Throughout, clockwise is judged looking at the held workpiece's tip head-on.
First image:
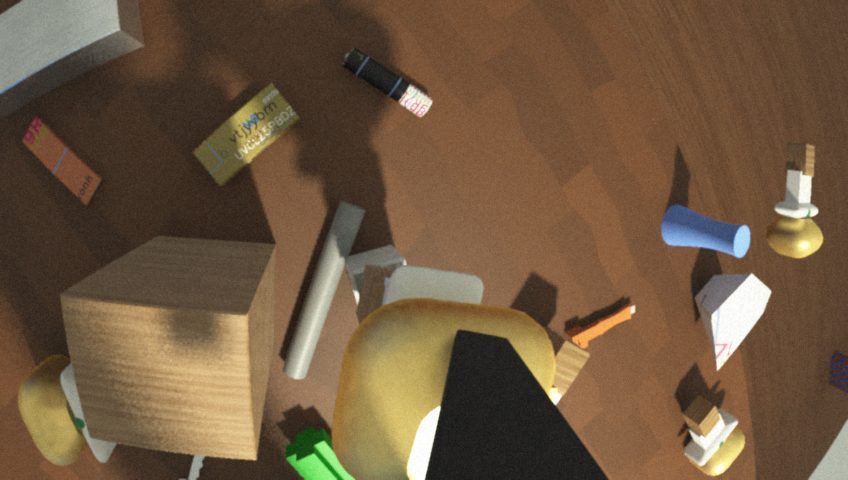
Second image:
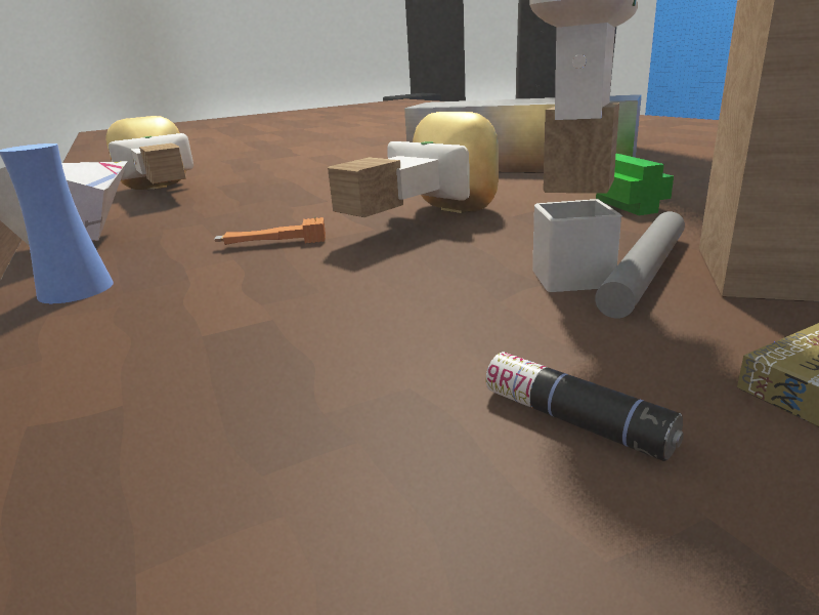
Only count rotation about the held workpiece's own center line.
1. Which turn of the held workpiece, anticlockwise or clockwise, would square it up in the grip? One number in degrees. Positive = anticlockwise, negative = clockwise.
-1
